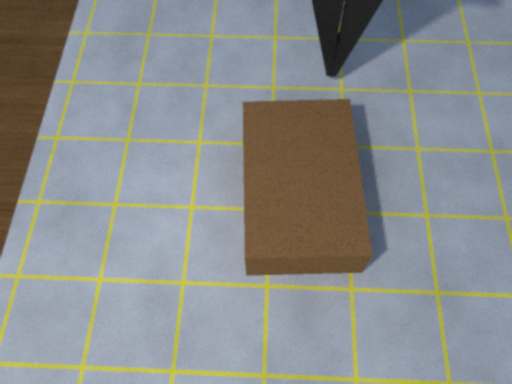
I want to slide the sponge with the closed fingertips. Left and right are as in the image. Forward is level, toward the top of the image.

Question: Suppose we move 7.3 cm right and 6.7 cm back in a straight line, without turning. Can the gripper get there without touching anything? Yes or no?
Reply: Yes
